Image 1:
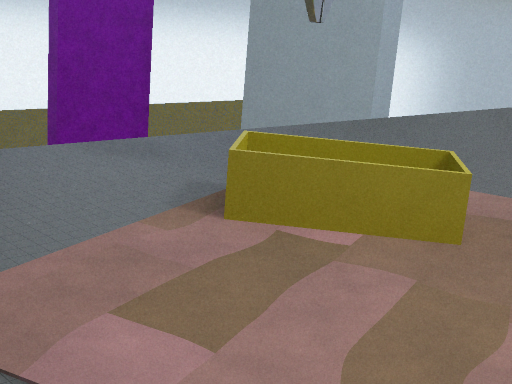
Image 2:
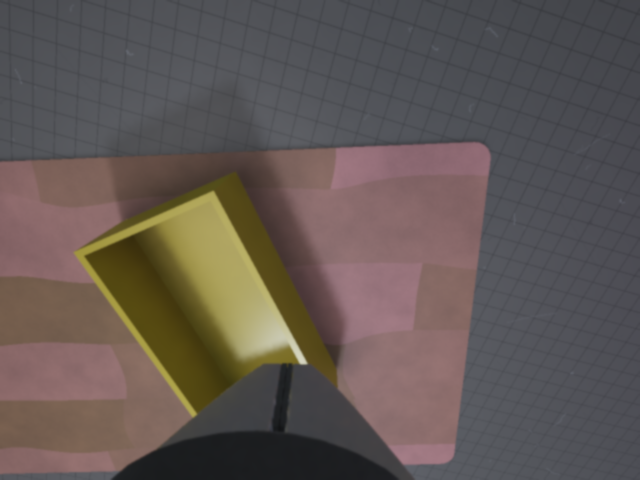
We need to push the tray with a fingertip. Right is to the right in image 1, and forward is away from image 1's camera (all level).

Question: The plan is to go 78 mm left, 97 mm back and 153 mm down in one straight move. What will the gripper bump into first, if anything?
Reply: The tray
